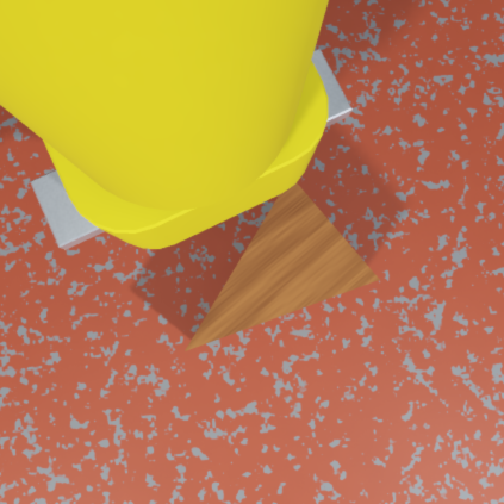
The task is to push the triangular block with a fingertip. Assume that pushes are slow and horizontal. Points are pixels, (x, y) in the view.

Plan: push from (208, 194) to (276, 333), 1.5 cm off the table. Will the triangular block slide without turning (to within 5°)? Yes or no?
No
